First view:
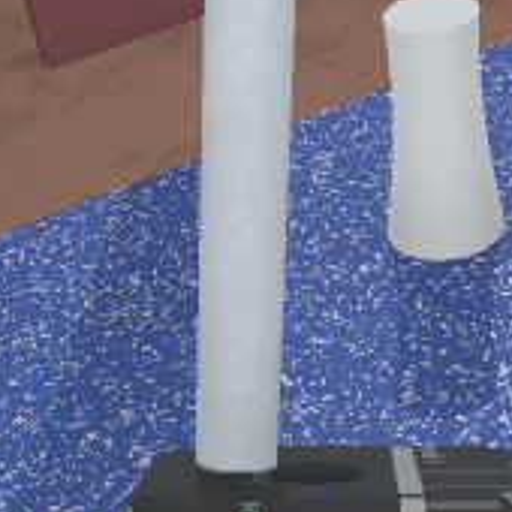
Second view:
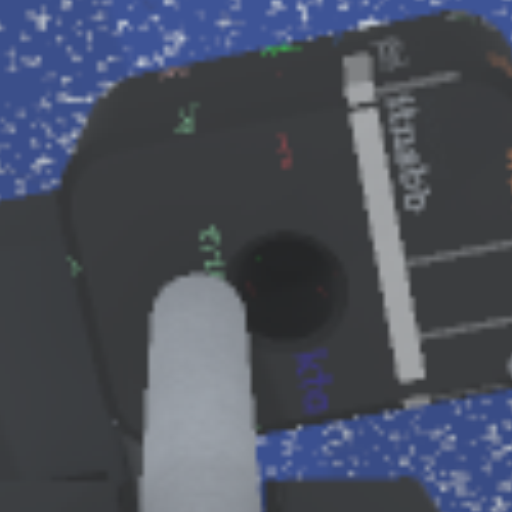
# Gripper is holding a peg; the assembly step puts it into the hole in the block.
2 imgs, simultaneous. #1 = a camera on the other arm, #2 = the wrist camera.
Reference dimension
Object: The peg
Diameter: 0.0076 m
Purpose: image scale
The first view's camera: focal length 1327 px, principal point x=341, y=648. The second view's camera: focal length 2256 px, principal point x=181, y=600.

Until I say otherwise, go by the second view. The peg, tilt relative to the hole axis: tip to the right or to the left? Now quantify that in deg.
left, 3°
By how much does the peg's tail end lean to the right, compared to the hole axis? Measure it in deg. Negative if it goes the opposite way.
3
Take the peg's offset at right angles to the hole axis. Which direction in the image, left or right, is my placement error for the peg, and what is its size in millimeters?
Left, 6.6 mm
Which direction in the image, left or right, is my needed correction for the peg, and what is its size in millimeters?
Right, 6.6 mm
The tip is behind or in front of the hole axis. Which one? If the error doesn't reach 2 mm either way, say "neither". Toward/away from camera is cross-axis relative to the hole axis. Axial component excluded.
behind
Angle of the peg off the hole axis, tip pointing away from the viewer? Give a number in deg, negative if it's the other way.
1
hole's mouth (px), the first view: x=313, y=472
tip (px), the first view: x=236, y=465
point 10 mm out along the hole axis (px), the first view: x=312, y=363
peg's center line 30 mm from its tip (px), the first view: x=246, y=117
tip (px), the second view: x=198, y=319
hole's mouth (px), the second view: x=285, y=293
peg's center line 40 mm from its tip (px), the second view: x=200, y=494
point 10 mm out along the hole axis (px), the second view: x=283, y=330
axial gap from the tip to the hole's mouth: 0.8 mm
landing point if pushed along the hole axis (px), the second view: x=199, y=316
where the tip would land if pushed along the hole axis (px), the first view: x=236, y=474
